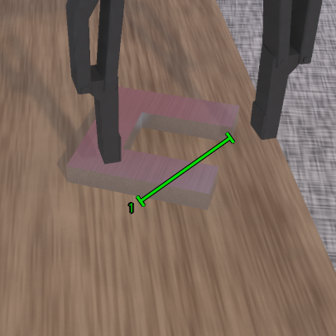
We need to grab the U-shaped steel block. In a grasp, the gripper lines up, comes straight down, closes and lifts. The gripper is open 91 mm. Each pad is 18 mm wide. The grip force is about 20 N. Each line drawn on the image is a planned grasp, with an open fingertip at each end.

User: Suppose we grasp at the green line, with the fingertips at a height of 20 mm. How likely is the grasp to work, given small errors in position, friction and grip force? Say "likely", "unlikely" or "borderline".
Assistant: unlikely
